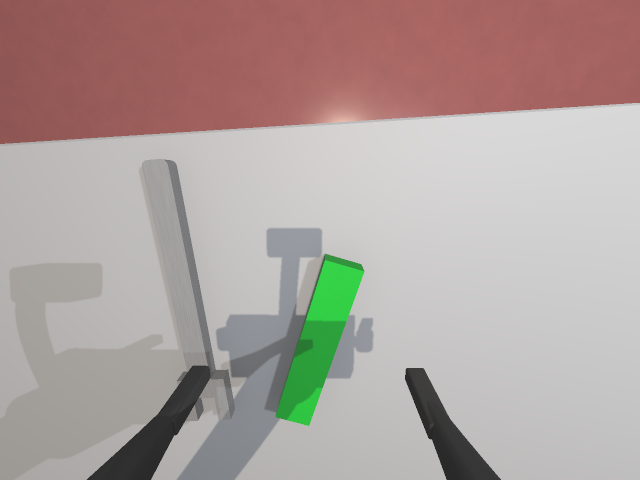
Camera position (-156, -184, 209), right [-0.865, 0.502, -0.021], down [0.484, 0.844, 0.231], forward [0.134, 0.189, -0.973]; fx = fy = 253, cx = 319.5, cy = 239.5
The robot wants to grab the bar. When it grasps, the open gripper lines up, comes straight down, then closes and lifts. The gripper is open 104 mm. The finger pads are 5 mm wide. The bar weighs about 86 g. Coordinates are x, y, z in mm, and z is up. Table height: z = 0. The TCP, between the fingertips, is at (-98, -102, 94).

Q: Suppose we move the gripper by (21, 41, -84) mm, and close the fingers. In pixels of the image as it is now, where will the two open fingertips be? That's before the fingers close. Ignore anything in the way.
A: (259, 345) and (375, 346)

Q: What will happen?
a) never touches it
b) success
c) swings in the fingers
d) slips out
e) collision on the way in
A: b

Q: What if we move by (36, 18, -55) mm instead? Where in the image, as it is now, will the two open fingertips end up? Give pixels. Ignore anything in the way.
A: (217, 355) and (350, 356)

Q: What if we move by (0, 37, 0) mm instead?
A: (248, 420) and (434, 422)

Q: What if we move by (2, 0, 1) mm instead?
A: (206, 374) and (402, 376)

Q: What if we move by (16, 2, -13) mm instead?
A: (201, 368) and (375, 370)
